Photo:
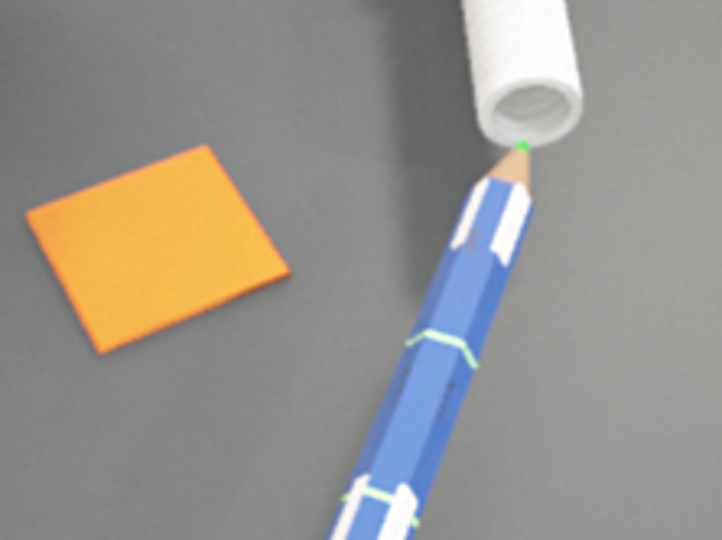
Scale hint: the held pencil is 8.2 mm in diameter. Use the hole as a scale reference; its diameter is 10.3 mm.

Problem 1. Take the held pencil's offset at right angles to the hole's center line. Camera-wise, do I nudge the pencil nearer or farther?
farther

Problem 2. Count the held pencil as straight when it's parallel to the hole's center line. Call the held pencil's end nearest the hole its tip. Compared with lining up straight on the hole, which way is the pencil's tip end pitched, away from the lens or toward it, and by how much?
Away from the lens, 7°

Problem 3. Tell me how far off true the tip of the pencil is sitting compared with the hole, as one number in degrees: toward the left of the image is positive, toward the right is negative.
-21°

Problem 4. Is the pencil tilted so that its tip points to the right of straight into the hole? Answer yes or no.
yes

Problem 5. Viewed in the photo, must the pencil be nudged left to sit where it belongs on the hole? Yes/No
No

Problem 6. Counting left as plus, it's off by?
1.3 mm
